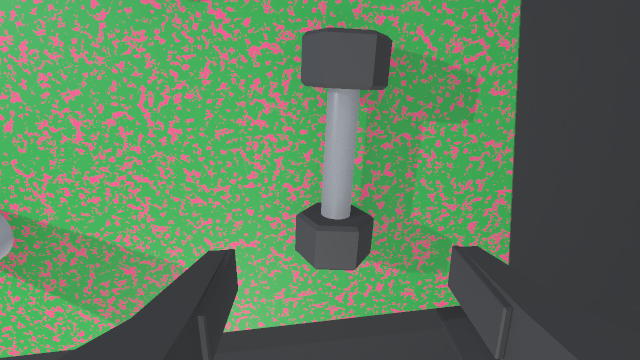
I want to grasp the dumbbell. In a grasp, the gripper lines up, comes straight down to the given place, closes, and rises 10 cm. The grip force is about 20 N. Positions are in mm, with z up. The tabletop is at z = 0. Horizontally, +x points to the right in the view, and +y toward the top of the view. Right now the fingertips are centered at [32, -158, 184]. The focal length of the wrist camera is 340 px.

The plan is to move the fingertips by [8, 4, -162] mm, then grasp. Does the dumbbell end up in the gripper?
Yes.
